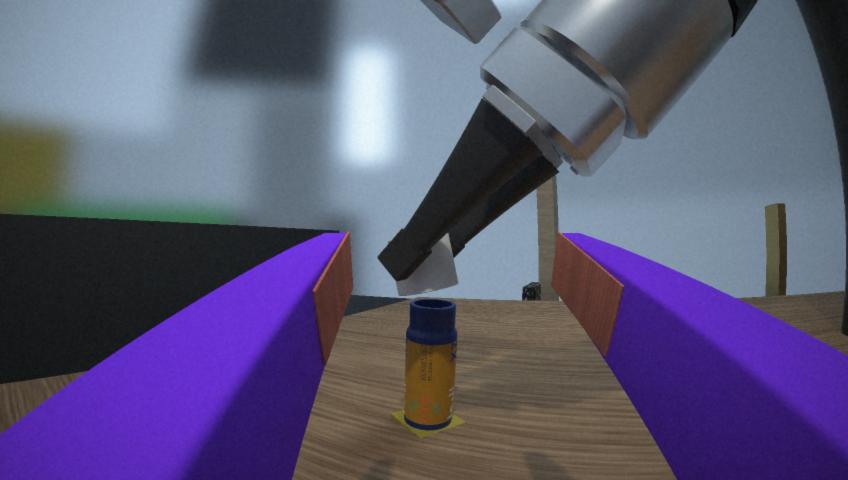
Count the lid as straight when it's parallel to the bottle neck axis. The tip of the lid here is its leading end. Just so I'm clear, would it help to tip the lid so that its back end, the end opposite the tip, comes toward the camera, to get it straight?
Yes
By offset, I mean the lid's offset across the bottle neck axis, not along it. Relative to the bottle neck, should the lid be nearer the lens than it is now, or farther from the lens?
Farther
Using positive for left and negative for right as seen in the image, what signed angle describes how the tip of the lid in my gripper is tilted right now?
-14°
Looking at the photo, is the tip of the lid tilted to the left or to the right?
To the right.
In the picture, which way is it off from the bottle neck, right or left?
left
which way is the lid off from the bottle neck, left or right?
left
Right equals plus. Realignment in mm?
2.7 mm
